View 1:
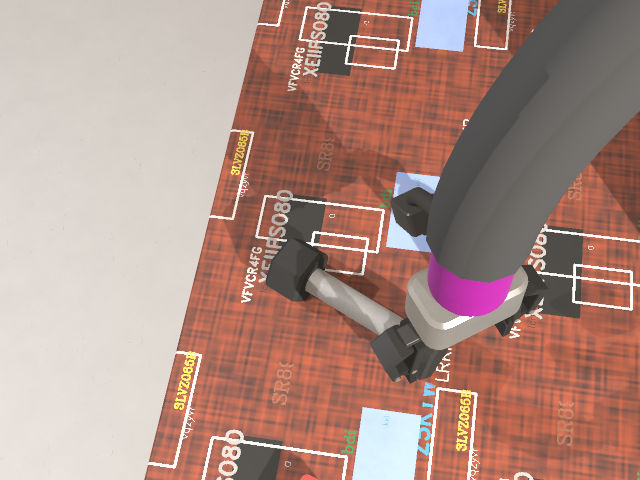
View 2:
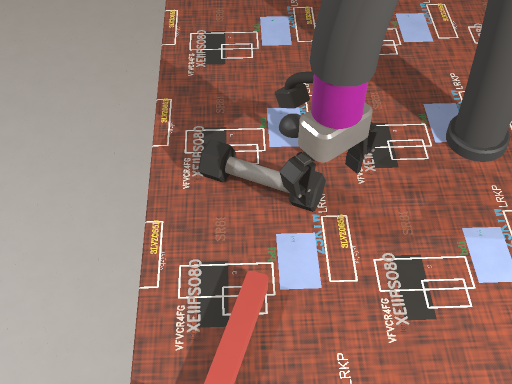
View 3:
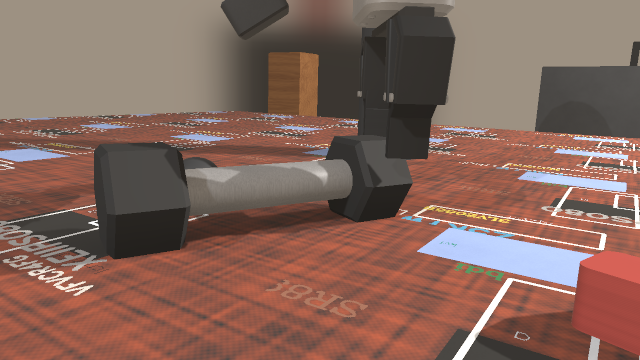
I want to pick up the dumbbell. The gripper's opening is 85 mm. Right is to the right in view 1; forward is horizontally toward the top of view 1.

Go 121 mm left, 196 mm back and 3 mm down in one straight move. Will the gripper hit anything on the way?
No.
